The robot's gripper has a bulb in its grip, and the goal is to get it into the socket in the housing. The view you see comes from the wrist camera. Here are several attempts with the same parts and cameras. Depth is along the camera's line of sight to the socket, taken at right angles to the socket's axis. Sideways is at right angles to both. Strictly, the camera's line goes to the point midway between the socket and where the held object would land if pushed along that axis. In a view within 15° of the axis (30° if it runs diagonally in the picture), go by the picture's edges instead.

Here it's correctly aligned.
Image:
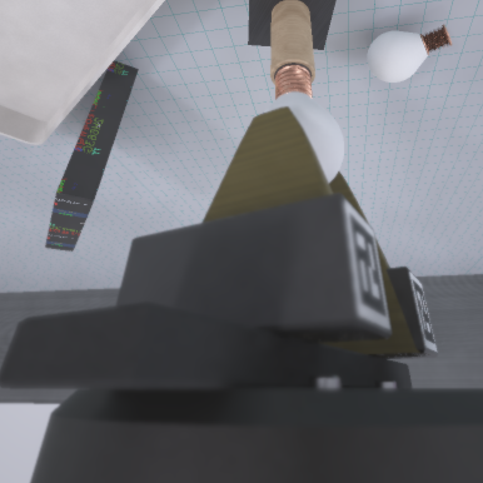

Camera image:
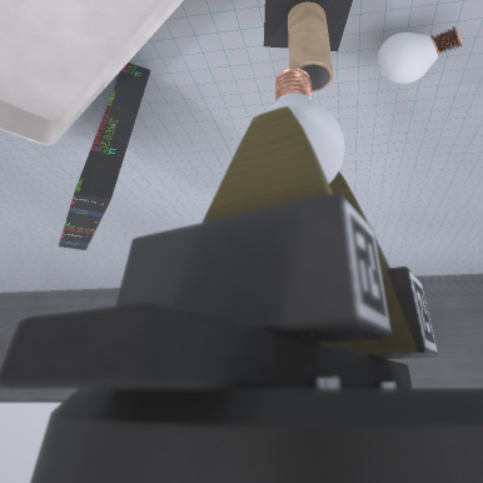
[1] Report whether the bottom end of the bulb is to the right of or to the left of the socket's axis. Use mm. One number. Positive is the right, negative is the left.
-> -6.4
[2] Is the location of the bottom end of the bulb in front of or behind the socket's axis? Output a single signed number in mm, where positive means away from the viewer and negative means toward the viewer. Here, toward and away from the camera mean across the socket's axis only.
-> -1.3
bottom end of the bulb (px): (292, 80)

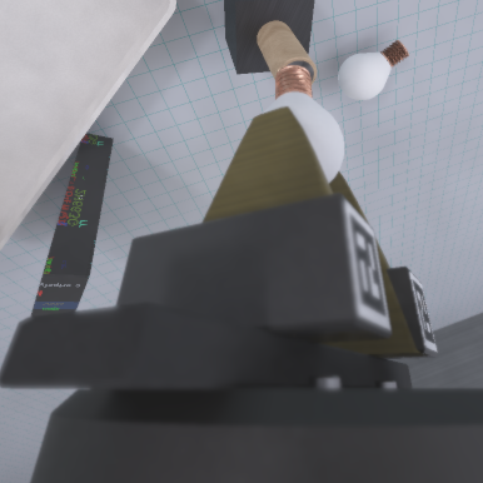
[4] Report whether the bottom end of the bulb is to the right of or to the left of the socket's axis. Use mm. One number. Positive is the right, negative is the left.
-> -1.2
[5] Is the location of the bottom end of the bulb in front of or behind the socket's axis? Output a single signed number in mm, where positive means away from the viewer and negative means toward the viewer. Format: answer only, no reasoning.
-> -4.2
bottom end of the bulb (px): (292, 76)

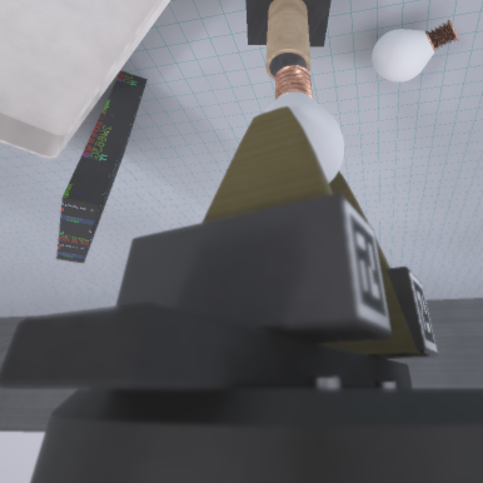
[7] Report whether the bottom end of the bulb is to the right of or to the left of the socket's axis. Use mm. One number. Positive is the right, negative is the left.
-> 1.5
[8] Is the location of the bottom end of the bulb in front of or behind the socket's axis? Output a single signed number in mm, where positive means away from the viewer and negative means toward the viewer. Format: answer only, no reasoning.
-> 2.9
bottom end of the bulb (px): (292, 76)

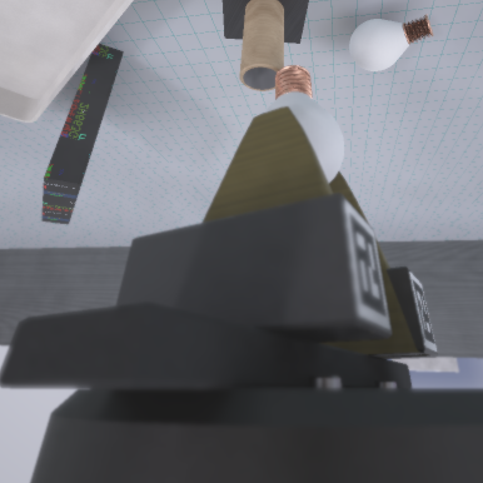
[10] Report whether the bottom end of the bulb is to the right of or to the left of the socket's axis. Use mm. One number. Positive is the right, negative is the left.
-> 10.6
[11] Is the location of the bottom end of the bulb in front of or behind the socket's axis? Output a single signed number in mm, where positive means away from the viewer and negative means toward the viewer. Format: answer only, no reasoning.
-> -2.4
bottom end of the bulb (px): (292, 76)

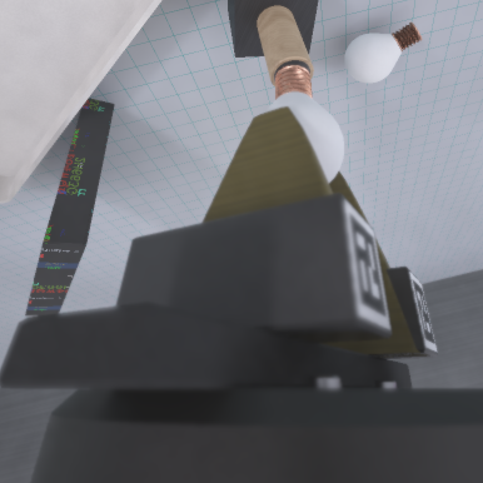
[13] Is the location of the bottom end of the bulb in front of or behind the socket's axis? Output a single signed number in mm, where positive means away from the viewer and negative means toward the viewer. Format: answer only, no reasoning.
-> -0.3
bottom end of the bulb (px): (292, 76)

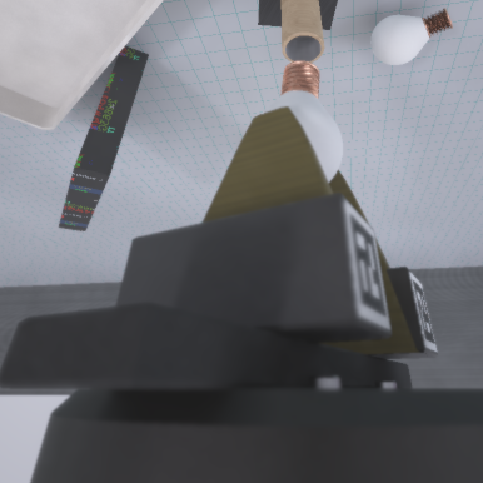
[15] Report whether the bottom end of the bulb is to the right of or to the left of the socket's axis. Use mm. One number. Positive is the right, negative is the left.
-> -0.9
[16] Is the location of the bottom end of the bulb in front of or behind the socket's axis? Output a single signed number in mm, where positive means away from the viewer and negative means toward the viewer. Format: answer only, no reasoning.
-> -2.1
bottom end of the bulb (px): (301, 71)

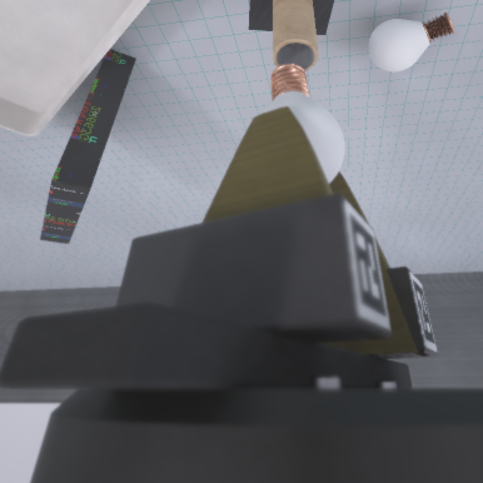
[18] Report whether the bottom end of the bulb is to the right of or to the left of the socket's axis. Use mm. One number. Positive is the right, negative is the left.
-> -2.6
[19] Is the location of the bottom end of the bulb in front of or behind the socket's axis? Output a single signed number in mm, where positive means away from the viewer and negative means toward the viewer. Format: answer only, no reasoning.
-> 4.8
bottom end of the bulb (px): (288, 75)
